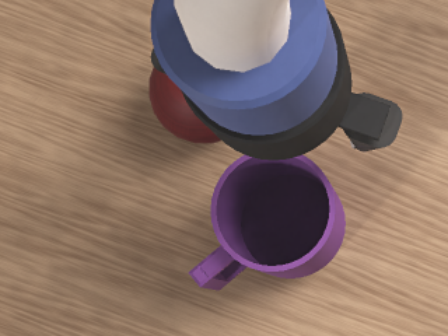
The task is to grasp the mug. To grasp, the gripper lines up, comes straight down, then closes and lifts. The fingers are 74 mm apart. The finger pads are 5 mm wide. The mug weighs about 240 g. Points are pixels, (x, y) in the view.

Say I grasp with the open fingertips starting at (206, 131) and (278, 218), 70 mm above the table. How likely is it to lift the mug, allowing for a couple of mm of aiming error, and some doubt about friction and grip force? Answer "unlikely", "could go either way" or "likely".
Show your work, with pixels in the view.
Way in: clear.
The fingers overlap it by 34 mm from their tips.
Width at the pads: 2 mm
Once gripped, the pads press on it head-on.
Weight: about 240 g
Center of mass: (276, 224), 37 mm horizontally from the middle of where it's gripped
The pads can hold that.
Answer: likely
